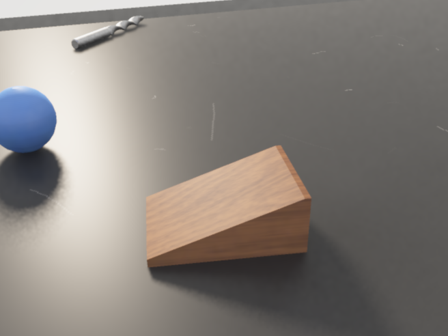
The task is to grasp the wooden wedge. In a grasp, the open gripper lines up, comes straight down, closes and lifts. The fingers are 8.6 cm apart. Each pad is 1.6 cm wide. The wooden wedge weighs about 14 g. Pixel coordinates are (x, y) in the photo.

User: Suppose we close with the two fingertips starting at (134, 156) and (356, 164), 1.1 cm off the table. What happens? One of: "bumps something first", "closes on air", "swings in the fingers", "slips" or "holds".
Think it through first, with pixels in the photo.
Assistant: Way in: clear.
The fingers overlap it by 0.9 cm from their tips.
They meet a corner or a slope.
That's too steep for friction to hold.
Answer: slips
